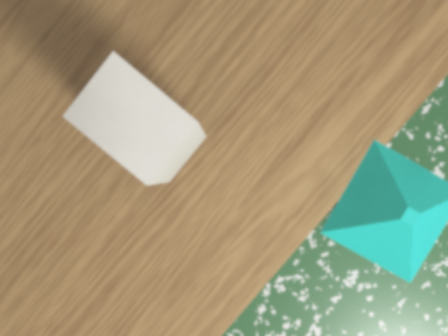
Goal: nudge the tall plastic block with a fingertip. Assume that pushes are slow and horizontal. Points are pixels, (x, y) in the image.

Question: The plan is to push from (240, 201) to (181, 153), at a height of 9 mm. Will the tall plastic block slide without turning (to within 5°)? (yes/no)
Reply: yes
